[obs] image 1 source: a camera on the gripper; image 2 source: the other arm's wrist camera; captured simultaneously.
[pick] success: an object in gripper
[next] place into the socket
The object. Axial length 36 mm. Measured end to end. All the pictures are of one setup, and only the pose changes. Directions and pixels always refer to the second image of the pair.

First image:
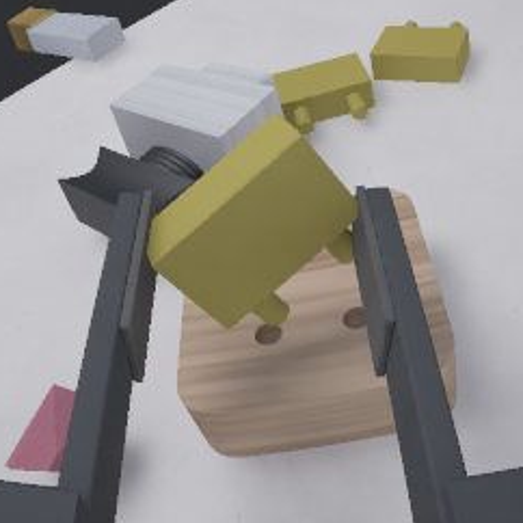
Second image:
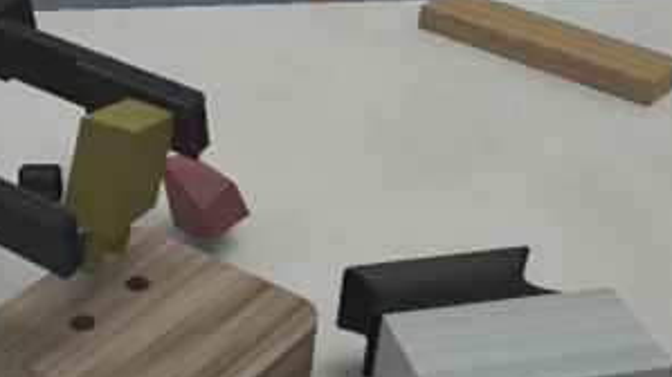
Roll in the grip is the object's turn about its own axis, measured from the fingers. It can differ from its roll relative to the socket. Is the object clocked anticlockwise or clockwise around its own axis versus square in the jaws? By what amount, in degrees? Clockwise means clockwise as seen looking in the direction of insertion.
anticlockwise, 23°
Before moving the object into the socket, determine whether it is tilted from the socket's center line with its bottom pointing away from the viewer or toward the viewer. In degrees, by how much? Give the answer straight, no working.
toward, 17°
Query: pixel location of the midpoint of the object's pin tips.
(100, 260)
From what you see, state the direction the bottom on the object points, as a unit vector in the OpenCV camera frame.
[-0.20, 0.91, 0.37]

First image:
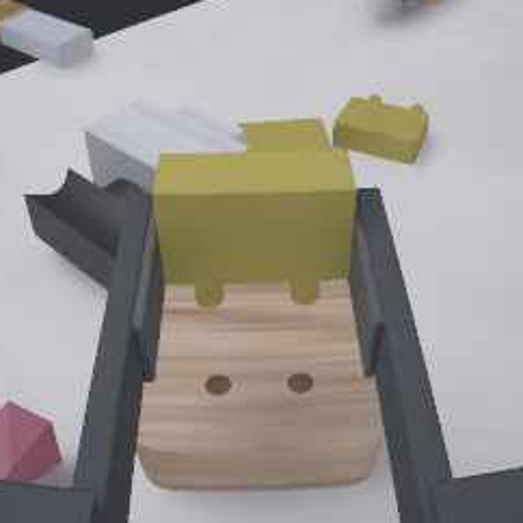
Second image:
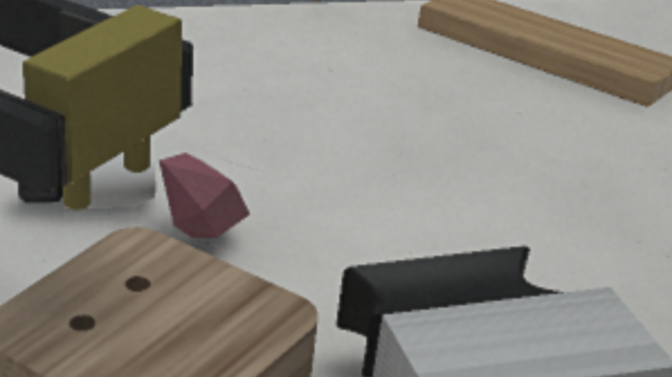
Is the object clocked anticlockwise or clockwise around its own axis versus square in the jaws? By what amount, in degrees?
0°
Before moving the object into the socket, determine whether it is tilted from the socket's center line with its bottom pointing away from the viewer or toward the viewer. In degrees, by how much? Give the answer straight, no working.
0°
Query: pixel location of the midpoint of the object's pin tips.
(107, 185)
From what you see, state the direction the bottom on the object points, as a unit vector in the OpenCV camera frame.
[0.02, 0.77, 0.64]

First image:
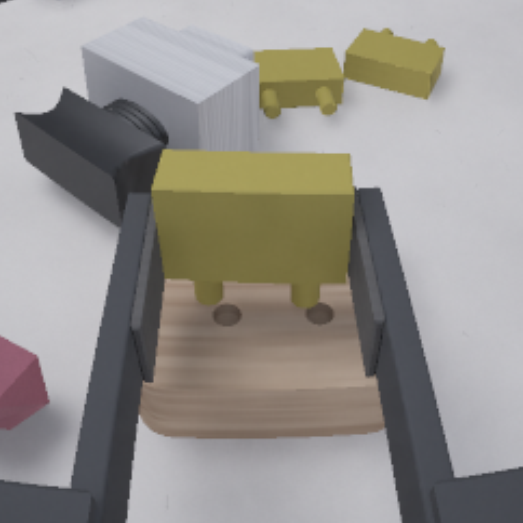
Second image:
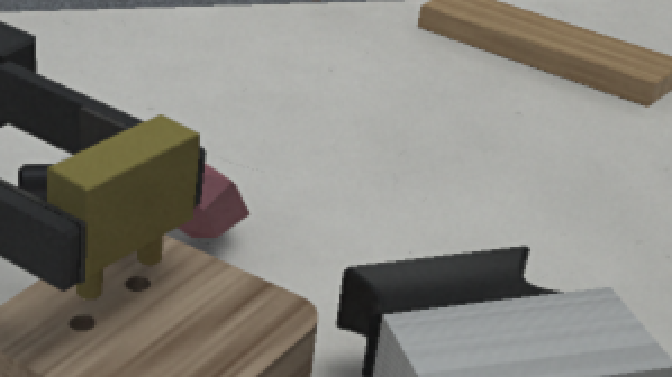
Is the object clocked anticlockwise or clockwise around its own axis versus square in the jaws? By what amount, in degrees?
clockwise, 4°
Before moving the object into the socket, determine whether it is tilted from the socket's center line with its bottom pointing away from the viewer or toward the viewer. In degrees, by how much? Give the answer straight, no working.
away, 1°
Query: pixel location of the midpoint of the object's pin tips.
(119, 276)
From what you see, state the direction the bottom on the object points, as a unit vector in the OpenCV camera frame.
[-0.03, 0.76, 0.65]

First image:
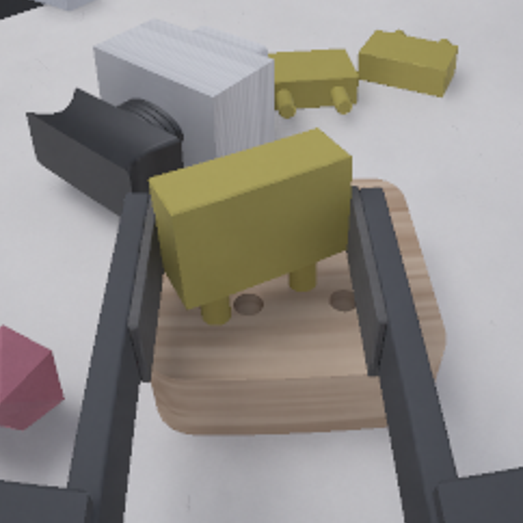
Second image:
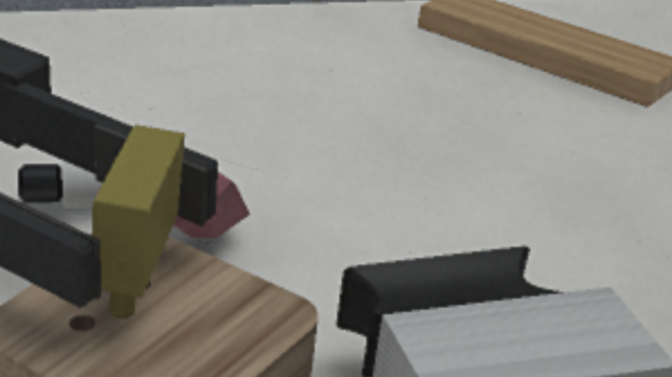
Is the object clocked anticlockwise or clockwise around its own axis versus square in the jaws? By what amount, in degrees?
anticlockwise, 25°
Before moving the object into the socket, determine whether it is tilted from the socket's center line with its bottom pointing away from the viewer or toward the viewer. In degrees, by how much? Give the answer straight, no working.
0°
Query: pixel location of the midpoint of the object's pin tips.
(132, 288)
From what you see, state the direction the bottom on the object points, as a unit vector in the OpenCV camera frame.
[-0.04, 0.76, 0.64]
